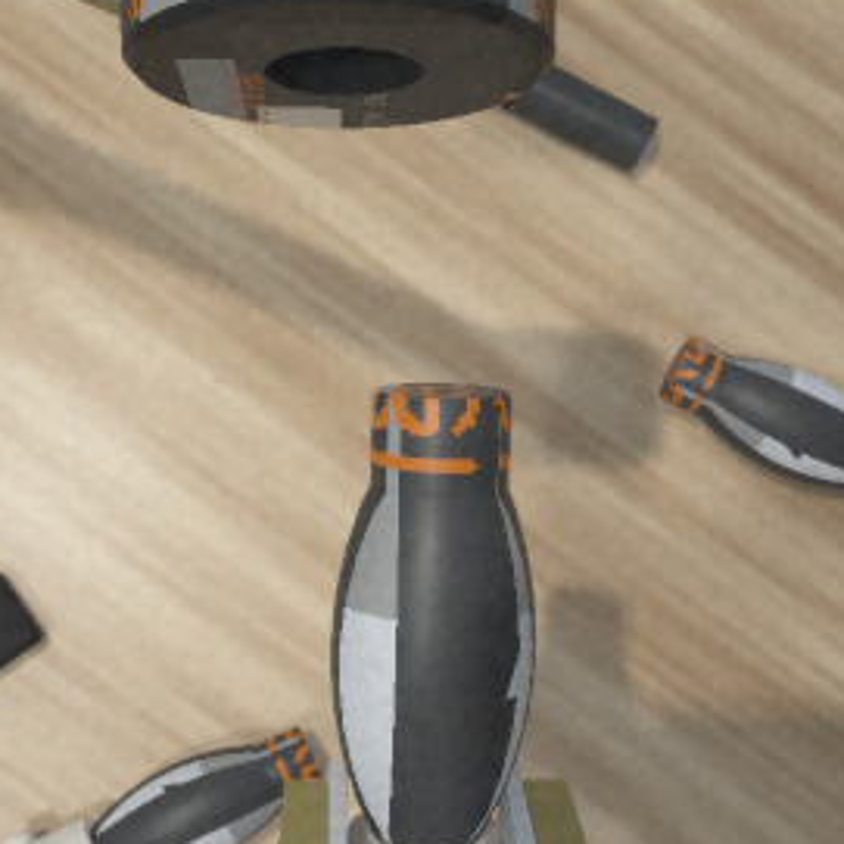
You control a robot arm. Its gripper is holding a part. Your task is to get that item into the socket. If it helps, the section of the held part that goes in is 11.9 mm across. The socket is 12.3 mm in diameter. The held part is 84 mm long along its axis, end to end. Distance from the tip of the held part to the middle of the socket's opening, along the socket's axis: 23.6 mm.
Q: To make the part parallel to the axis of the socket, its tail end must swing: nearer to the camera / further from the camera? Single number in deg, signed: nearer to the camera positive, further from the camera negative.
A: 11.4
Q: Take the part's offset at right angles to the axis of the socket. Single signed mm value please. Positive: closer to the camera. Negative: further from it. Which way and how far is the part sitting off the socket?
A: -9
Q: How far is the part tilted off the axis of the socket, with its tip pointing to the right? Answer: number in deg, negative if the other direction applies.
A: 1.4
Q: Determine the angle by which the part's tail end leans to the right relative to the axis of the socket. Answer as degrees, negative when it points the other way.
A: -1.4
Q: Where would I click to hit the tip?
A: (442, 390)
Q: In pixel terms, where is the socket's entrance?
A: (344, 72)
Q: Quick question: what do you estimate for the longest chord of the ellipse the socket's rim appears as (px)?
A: 158
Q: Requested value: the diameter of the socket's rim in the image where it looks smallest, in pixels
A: 49
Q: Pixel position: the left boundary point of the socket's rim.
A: (265, 73)
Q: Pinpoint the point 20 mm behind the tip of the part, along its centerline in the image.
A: (433, 618)
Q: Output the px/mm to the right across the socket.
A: 12.9
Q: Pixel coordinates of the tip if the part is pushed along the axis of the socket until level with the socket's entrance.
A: (444, 105)
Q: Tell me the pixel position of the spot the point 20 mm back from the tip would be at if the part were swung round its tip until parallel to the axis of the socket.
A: (440, 626)
